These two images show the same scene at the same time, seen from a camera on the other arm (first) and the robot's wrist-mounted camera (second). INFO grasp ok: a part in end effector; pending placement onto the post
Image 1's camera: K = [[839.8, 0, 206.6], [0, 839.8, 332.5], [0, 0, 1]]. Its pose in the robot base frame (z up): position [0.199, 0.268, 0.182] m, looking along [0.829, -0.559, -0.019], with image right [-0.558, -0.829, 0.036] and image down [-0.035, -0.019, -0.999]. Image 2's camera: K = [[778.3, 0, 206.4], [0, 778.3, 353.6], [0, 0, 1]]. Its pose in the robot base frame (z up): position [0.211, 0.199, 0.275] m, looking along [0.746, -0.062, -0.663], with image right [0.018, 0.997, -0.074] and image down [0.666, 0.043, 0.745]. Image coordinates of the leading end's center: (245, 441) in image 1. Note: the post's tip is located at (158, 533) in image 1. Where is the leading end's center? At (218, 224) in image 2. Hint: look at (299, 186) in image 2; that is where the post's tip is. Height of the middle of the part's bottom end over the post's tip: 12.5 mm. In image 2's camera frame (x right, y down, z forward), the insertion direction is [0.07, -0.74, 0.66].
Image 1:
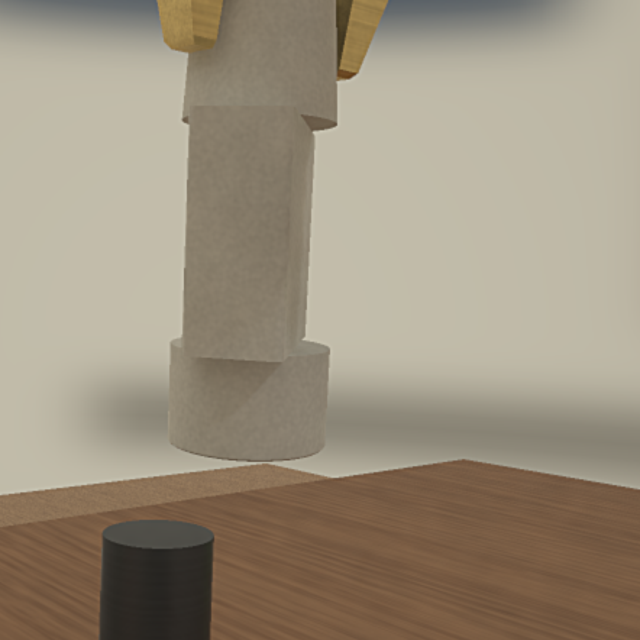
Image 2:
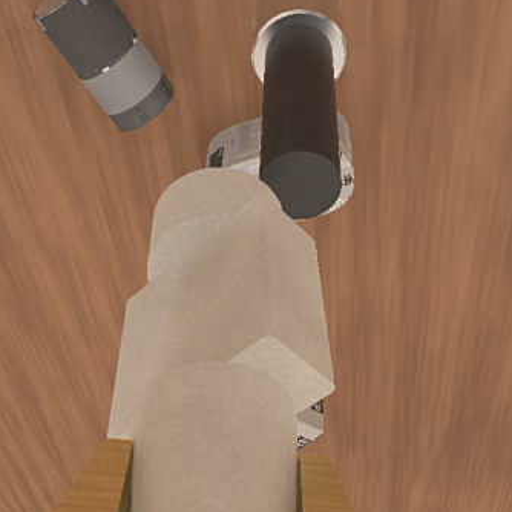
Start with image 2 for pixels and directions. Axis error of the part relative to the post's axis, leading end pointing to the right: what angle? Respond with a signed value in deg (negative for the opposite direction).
-3
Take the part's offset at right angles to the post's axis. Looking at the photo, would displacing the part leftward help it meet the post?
No
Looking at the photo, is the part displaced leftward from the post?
Yes
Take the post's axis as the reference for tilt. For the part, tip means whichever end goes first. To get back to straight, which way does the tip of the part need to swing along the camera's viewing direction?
Toward the camera
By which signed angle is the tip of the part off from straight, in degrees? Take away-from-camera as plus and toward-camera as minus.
+5°
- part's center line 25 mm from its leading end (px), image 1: (252, 277)
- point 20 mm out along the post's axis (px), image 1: (163, 394)
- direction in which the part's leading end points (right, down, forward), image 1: [-0.04, 0.99, 0.12]
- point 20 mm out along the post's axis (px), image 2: (300, 255)
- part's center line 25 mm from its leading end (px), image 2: (216, 313)
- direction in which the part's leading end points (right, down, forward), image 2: [0.02, -0.69, 0.72]
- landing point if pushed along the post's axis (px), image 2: (222, 183)
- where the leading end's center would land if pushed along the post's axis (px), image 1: (242, 522)
